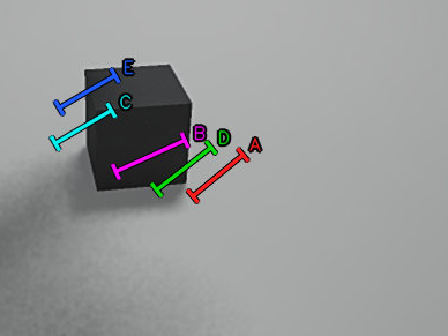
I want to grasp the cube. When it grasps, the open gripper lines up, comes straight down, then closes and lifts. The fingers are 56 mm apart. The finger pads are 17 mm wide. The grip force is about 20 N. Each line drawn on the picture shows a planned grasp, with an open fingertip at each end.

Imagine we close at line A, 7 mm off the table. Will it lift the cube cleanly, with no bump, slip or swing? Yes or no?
No
